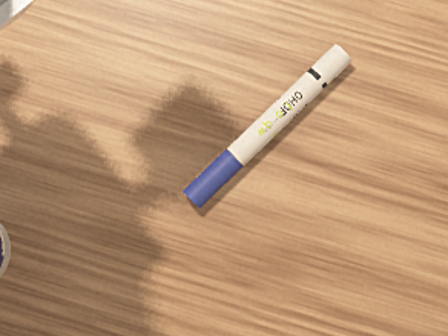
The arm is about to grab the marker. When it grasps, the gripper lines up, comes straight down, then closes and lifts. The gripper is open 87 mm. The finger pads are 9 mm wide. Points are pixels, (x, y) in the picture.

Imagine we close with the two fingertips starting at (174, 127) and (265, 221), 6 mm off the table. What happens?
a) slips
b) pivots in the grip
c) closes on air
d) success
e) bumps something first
d
